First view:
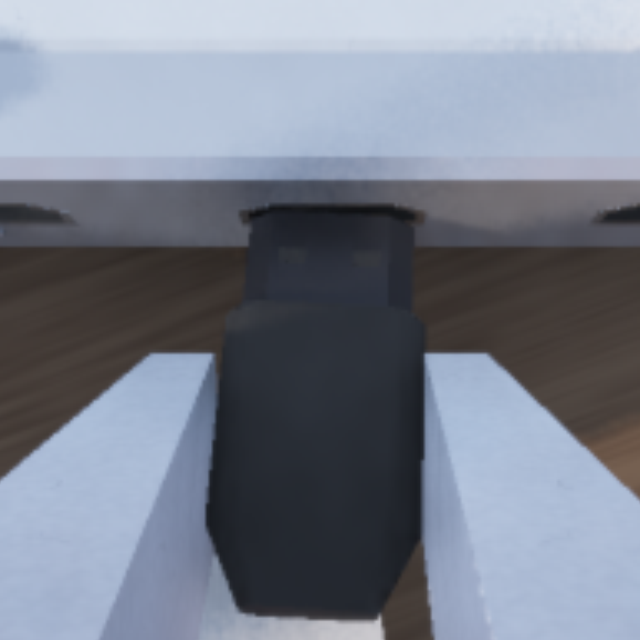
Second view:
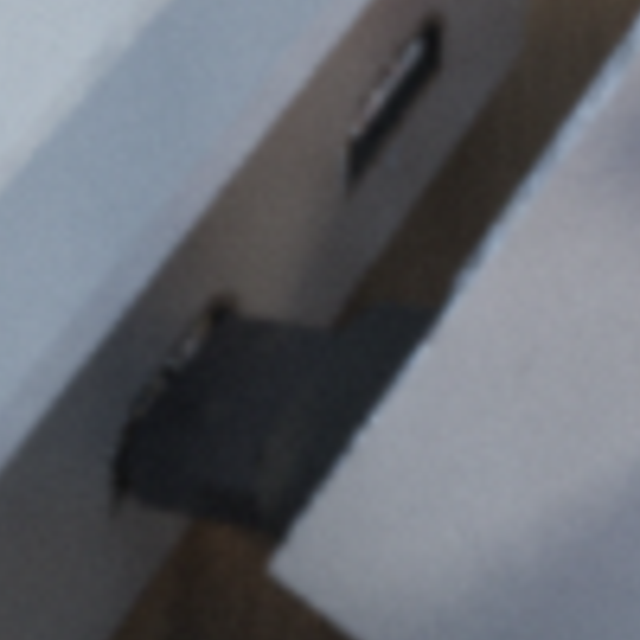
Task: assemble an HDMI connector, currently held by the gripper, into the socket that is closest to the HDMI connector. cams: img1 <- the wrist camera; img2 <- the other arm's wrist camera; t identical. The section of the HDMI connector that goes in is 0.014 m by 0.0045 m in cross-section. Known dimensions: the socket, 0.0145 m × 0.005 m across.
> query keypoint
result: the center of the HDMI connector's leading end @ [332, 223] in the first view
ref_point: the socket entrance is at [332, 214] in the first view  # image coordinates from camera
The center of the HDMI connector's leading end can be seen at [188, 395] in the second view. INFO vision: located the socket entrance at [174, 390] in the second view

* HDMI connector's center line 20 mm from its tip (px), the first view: [318, 452]
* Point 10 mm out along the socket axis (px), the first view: [332, 329]
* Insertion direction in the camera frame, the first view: [0.00, -0.96, 0.27]
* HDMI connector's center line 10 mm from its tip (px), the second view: [343, 423]
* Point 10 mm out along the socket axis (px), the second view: [337, 442]
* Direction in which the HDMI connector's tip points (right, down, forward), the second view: [-0.86, -0.11, 0.50]
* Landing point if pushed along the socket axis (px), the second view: [175, 391]
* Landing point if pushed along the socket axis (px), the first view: [332, 214]

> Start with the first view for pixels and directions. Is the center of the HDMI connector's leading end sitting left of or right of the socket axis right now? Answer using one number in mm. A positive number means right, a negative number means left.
0.0

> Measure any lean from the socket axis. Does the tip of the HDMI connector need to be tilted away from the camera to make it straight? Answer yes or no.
no

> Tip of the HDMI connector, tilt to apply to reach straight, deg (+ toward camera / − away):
12°

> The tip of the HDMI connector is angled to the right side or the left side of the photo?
It is angled to the right side.
